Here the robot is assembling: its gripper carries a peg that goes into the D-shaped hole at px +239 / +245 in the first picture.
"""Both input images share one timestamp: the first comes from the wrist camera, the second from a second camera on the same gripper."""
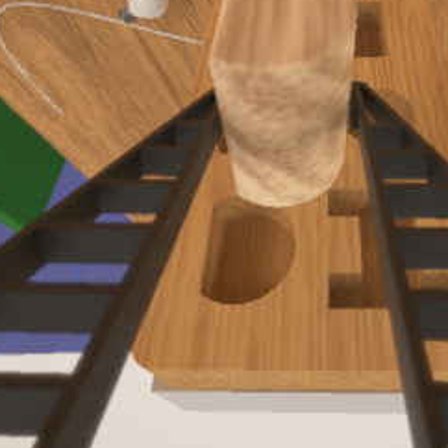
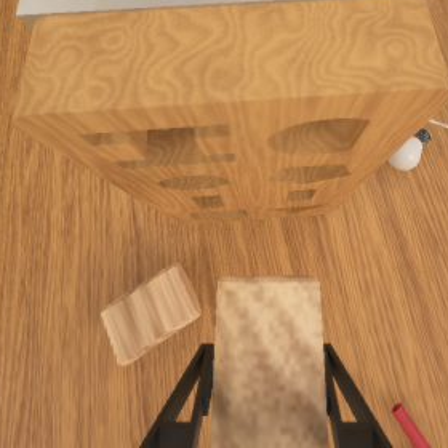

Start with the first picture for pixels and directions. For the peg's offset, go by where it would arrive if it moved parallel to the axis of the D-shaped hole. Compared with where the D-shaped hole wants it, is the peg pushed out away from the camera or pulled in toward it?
Pushed out
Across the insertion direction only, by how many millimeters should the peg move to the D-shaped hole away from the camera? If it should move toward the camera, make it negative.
-5.0 mm
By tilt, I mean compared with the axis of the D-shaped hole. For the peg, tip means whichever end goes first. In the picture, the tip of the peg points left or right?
left
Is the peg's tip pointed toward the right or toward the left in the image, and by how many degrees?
Toward the left, 4°
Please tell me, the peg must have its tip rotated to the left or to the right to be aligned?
To the right.
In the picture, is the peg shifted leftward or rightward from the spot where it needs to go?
It's shifted rightward.
